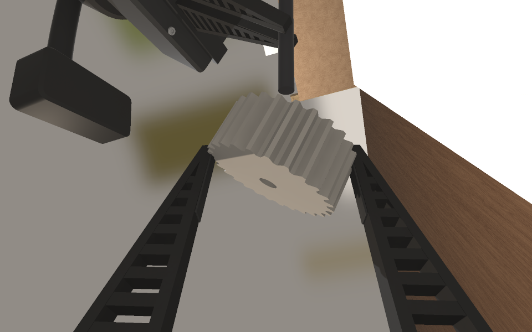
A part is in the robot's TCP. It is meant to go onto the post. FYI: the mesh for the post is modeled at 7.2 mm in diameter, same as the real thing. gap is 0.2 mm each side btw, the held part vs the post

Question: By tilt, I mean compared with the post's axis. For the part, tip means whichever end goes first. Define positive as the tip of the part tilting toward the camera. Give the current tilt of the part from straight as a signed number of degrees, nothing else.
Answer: -7
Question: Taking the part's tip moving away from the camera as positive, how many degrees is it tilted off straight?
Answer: 7°
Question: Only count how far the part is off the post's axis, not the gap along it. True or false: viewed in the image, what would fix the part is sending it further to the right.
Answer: False
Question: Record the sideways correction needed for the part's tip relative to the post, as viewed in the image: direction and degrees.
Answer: Left, 26°
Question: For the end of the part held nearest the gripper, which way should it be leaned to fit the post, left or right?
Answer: right
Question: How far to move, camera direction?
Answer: 3.0 mm away from the camera.
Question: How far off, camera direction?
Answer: 3.0 mm too close to the camera.
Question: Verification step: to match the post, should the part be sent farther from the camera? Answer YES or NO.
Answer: YES
